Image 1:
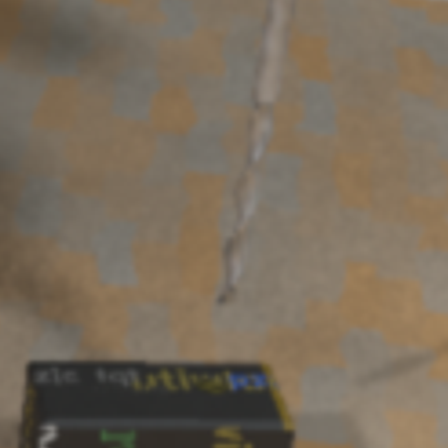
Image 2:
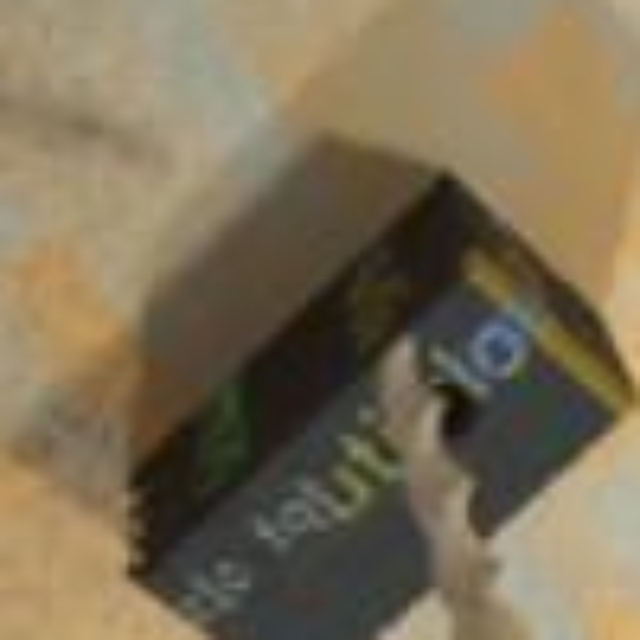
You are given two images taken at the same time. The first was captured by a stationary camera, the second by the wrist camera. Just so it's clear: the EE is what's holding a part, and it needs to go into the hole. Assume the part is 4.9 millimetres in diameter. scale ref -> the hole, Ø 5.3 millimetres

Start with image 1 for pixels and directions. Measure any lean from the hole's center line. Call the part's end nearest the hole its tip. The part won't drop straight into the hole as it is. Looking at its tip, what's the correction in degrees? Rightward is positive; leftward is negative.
+2°
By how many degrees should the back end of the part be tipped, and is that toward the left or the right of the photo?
2°, toward the left.
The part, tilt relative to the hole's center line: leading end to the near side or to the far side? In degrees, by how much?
far side, 1 degree
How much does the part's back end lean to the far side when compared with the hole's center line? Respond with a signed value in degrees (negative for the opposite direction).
-1
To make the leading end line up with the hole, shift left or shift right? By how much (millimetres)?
left, 0.8 mm
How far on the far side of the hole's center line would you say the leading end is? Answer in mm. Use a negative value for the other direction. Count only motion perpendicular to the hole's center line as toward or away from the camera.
12.1
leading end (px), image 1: (227, 301)
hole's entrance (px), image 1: (211, 384)
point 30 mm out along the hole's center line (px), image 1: (232, 234)
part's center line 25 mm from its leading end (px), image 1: (250, 177)
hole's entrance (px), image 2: (444, 411)
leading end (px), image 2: (396, 359)
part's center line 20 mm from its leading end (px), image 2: (437, 478)
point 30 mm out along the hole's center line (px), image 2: (493, 593)
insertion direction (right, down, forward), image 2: [-0.17, -0.47, 0.87]
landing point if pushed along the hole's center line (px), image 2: (383, 304)
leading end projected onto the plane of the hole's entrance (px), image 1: (220, 353)
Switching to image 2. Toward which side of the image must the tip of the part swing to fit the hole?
Right
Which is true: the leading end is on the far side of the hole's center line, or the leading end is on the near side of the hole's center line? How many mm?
near side, 11.8 mm
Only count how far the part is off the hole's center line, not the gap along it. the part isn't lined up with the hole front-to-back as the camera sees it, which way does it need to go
back, away from the camera
